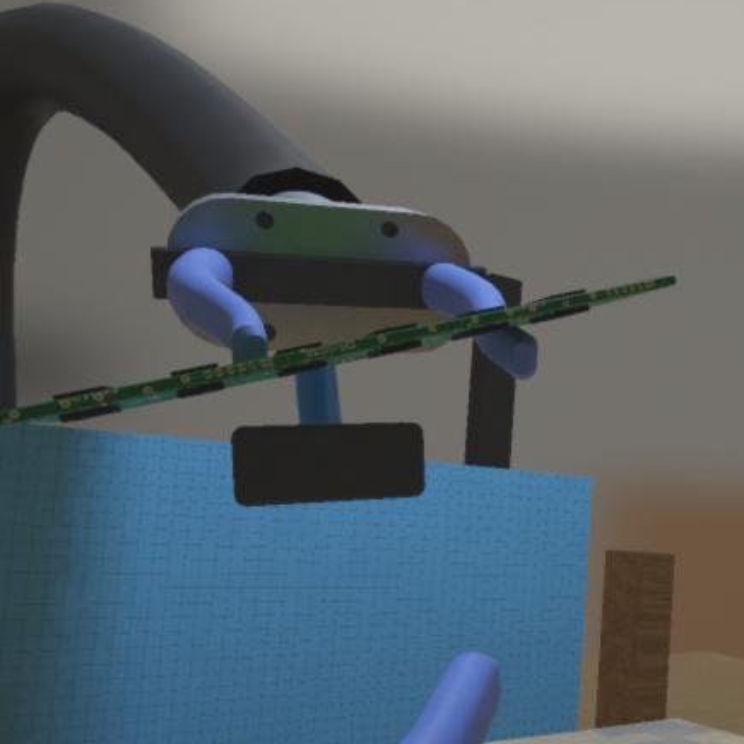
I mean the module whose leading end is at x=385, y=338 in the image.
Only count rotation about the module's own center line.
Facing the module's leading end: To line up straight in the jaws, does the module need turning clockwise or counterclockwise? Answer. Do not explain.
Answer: Clockwise

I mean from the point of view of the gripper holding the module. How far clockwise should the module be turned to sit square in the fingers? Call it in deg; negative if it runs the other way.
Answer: -13
